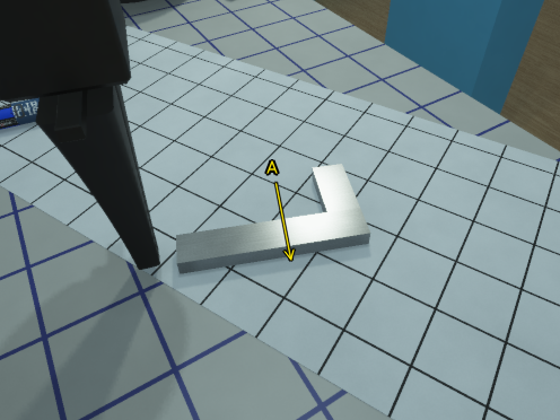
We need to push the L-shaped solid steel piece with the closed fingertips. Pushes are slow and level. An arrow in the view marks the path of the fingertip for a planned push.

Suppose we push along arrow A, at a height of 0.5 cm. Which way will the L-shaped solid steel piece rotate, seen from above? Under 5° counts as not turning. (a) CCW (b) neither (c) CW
a
